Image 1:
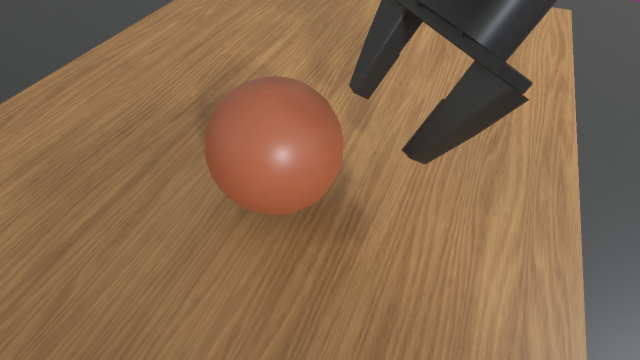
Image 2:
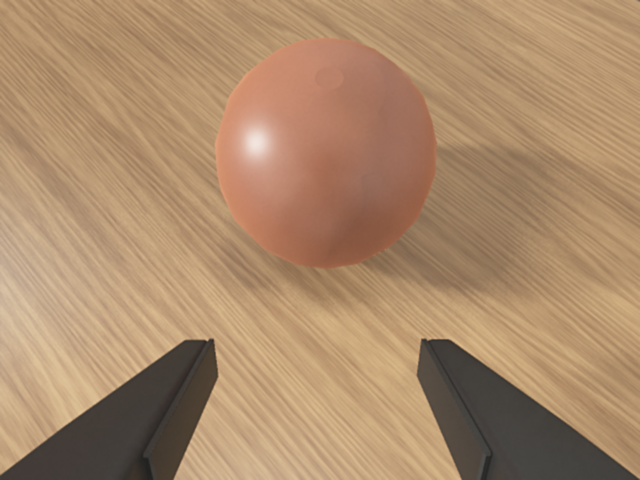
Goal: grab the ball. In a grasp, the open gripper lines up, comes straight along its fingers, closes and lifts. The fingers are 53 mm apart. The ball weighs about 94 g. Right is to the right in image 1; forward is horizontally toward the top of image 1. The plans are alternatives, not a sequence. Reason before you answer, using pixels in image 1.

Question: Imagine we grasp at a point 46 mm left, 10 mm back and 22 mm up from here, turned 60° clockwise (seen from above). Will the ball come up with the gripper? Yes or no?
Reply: Open fingertips: [250, 123] and [325, 74]
Their height above the table: 56 mm
Way in: a finger hits the ball at [267, 122].
Answer: No

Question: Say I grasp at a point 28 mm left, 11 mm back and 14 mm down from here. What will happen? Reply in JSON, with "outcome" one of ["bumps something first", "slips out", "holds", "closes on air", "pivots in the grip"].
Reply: Open fingertips: [311, 128] and [350, 190]
Their height above the table: 19 mm
Way in: clear.
The fingers overlap it by 18 mm from their tips.
They meet a corner or a slope.
That's too steep for friction to hold.
Answer: {"outcome": "slips out"}
